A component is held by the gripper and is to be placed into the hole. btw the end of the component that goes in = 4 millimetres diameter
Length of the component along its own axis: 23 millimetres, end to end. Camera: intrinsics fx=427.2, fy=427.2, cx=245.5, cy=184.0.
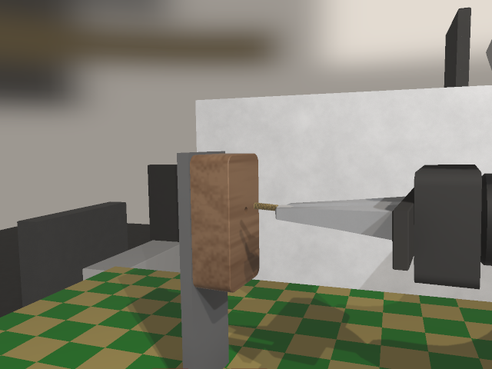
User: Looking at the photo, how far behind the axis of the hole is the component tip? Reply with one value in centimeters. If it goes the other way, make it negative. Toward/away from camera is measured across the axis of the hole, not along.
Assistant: -2.3

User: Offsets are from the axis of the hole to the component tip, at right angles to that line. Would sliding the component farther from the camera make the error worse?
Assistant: No

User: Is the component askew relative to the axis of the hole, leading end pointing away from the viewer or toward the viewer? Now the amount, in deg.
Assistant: Unclear from this view: somewhere between 26° toward and 2° away. I'd look again from closer, or from another side.

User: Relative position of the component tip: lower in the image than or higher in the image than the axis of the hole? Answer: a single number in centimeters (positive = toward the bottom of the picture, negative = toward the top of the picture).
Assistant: -0.3

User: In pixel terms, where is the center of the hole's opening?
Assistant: (246,210)

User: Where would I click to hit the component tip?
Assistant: (254,205)

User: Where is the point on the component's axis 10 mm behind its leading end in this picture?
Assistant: (271,207)

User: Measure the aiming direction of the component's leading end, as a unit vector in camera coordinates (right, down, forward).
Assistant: [-0.94, -0.08, 0.32]

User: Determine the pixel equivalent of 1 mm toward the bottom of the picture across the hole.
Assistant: 1.5

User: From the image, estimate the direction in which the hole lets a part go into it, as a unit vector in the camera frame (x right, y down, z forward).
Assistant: [-0.91, -0.03, 0.41]

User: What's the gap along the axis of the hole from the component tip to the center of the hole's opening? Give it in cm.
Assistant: 1.6 cm

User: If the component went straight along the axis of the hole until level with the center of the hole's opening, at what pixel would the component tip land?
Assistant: (230,204)
